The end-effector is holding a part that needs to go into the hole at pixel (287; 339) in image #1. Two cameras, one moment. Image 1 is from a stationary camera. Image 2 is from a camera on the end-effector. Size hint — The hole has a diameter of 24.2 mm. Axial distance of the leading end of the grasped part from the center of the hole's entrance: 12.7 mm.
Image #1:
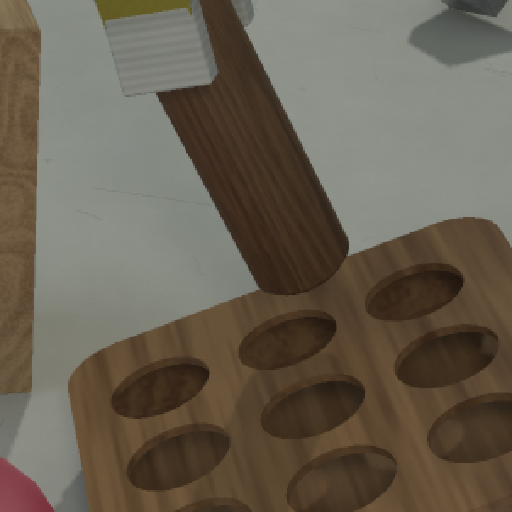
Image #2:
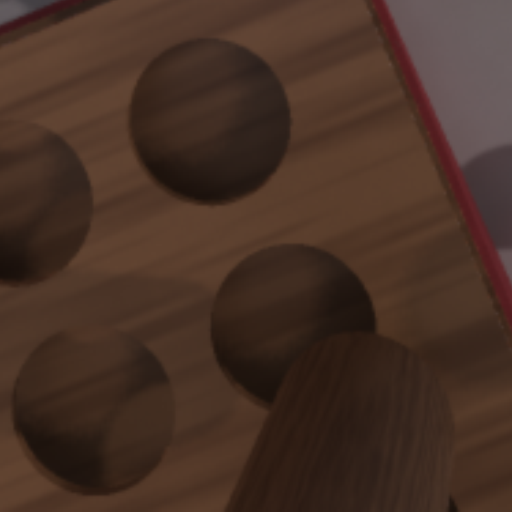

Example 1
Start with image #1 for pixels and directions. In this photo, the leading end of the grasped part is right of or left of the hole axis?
Right
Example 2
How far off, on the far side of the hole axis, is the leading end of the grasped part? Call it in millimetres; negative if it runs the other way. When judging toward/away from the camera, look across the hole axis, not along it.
7.1
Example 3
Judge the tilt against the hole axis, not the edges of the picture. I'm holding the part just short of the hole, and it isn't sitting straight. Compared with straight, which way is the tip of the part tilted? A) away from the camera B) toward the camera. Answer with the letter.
A
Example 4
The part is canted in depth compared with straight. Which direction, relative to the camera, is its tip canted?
Away from the camera
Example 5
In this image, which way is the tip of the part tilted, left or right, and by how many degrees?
Right, 6 degrees
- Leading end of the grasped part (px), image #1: (304, 266)
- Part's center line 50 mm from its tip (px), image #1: (219, 99)
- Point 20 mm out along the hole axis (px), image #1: (260, 268)
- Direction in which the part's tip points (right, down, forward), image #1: [0.39, 0.77, 0.51]
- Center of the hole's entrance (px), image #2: (293, 329)
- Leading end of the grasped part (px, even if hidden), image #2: (365, 421)
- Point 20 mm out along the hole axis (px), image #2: (286, 395)
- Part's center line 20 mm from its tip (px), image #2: (346, 492)
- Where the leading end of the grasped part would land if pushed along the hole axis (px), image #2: (364, 377)
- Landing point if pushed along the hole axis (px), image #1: (320, 310)
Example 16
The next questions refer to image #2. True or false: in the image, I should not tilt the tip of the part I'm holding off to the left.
False
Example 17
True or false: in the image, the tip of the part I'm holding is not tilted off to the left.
True
